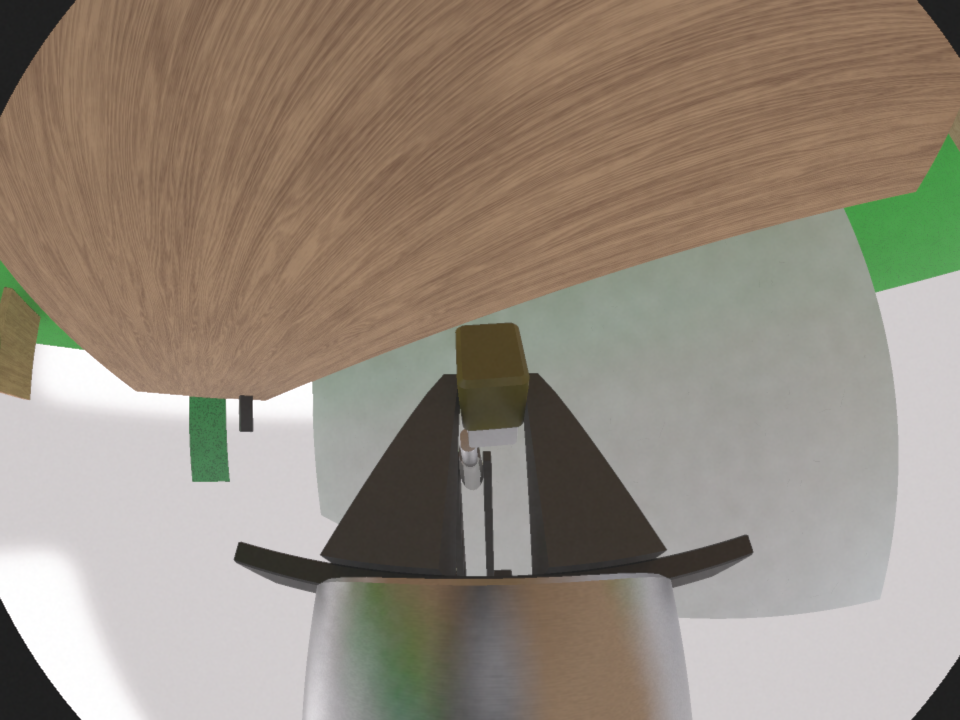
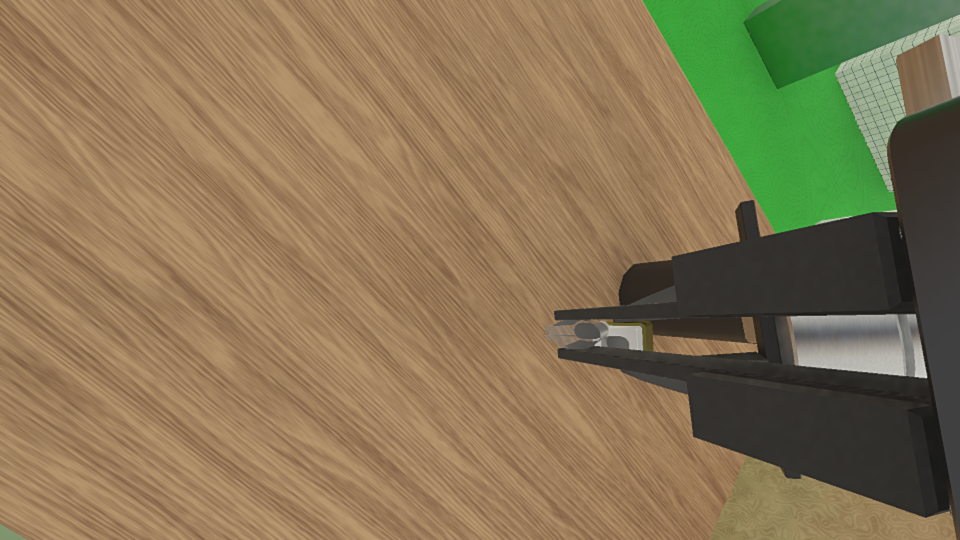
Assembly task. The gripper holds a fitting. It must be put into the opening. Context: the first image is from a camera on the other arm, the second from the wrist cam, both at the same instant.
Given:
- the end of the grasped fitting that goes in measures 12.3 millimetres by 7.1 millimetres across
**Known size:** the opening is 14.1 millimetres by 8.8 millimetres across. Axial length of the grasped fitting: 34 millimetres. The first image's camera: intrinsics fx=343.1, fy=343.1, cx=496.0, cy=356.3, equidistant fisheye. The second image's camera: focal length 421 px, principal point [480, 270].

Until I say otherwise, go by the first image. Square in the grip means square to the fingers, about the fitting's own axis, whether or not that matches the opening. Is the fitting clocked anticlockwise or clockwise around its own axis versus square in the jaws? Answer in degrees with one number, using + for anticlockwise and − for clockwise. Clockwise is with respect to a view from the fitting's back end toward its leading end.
-4

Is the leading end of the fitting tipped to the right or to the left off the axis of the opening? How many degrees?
0 degrees

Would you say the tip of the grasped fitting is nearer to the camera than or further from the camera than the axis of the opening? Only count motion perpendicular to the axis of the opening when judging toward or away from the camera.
Further

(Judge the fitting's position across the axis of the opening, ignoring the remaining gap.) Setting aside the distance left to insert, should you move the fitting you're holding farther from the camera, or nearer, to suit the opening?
Nearer

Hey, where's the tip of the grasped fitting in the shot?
[467, 439]

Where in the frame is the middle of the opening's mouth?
[490, 420]

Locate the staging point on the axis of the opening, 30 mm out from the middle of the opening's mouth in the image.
[490, 455]

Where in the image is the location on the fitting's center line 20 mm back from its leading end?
[470, 459]

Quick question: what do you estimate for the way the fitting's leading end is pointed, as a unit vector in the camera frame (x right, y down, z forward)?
[0.01, -0.68, -0.73]

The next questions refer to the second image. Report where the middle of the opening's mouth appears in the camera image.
[614, 344]

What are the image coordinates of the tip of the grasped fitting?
[597, 328]

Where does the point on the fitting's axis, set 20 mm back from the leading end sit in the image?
[584, 331]

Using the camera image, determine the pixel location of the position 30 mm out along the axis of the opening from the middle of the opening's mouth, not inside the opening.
[598, 351]

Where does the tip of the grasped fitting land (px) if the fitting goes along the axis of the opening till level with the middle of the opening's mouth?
[607, 325]

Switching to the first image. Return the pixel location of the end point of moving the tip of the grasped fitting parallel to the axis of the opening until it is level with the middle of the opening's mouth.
[465, 415]

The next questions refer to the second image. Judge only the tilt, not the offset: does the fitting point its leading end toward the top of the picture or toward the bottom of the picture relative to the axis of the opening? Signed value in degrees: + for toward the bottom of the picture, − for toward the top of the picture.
0
